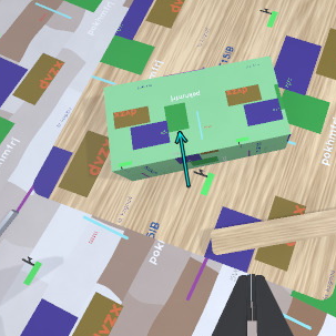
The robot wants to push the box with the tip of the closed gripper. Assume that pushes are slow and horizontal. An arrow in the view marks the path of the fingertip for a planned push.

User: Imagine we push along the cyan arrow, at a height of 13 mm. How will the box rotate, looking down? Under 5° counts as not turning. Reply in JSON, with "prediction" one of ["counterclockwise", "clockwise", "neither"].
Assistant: {"prediction": "clockwise"}

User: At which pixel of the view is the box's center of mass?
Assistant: (199, 120)

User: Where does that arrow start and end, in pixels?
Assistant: From (188, 186) to (179, 132)
